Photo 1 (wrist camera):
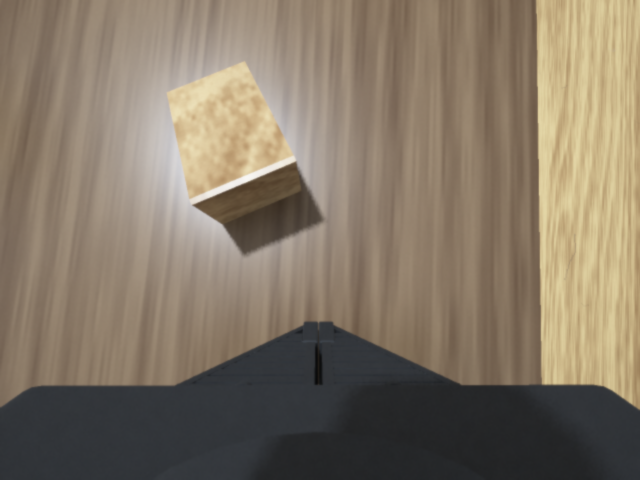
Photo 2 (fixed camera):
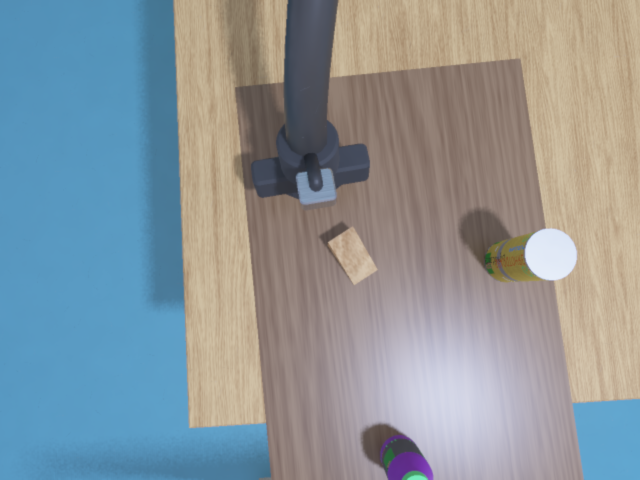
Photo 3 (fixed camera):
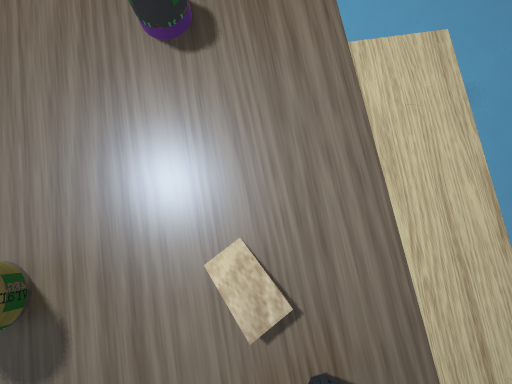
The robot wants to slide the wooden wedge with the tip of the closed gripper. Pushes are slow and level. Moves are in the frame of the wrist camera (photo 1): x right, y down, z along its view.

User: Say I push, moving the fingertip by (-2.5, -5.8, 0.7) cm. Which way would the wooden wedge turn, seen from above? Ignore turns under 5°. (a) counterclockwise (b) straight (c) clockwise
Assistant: b

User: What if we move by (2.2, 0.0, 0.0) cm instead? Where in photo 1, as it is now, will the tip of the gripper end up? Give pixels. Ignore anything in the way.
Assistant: (377, 341)

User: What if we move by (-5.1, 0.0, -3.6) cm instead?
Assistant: (134, 376)

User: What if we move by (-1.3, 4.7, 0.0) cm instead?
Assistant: (283, 465)
